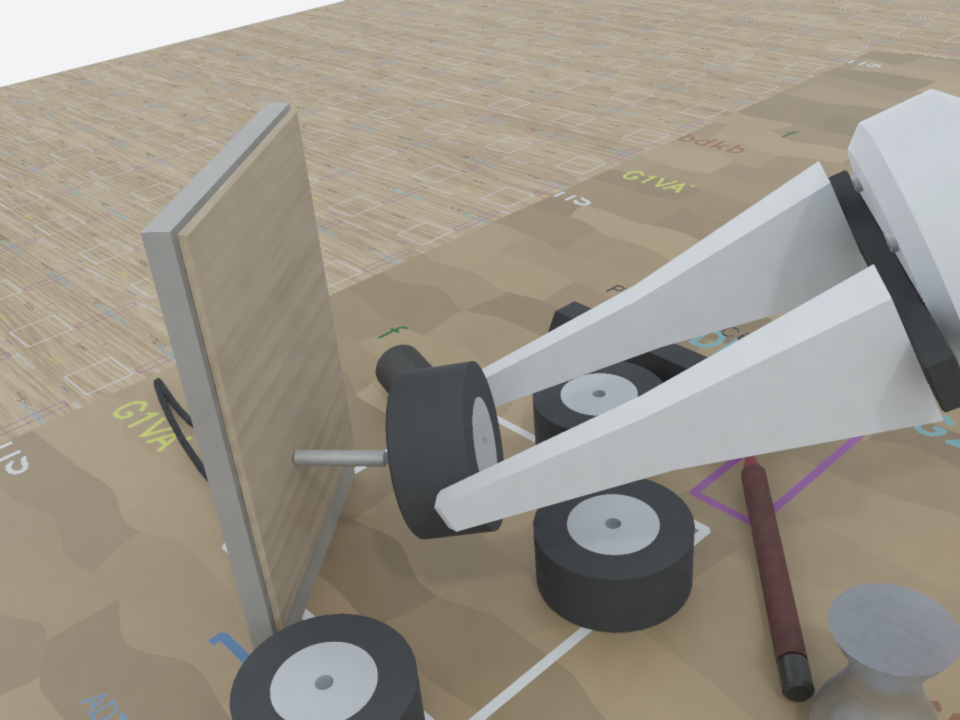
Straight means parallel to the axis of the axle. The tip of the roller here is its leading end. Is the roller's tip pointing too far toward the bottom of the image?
Yes
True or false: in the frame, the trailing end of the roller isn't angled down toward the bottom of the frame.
True
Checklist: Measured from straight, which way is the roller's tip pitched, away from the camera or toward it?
The tip is pitched 4.6° away from the camera.
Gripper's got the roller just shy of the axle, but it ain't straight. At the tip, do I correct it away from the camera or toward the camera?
Toward
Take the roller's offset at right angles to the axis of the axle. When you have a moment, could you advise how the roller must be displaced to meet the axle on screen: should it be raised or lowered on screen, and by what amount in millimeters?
Lowered, 1.1 mm
